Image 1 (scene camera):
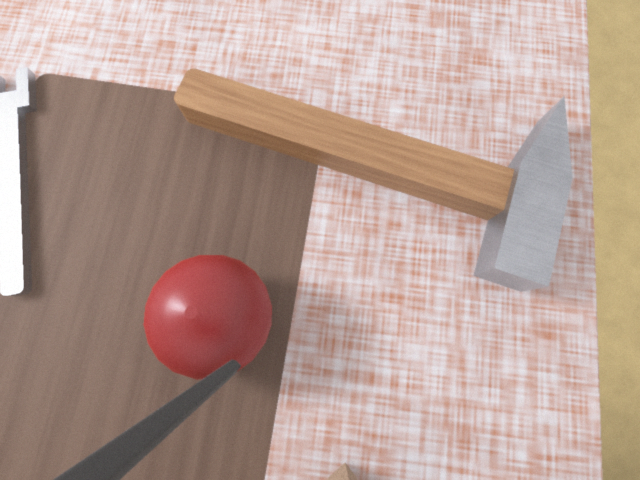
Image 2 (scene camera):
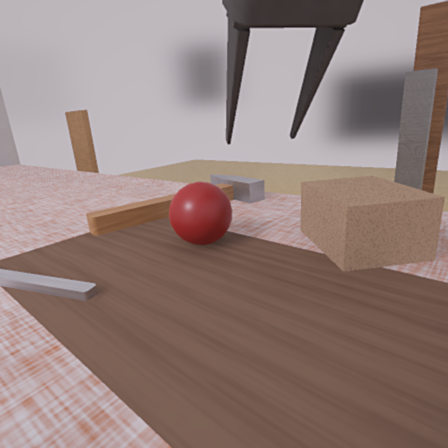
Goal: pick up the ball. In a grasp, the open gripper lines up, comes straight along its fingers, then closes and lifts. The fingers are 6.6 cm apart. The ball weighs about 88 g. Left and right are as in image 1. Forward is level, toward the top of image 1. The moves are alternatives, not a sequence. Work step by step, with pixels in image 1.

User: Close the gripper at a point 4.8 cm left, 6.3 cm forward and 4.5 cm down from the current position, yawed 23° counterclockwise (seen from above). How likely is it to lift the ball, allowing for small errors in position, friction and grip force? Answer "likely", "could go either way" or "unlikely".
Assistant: Open fingertips: (150, 252) and (274, 299)
Their height above the table: 5.5 cm
Way in: clear.
The fingers overlap it by 1.3 cm from their tips.
They meet a corner or a slope.
That's too steep for friction to hold.
Answer: unlikely

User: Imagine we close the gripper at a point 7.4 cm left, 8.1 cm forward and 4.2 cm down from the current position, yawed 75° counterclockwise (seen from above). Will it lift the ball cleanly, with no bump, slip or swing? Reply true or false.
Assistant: Open fingertips: (99, 272) and (219, 203)
Their height above the table: 5.9 cm
Way in: clear.
Between the pads: nothing. They close 1.3 cm to the side of it.
Answer: false
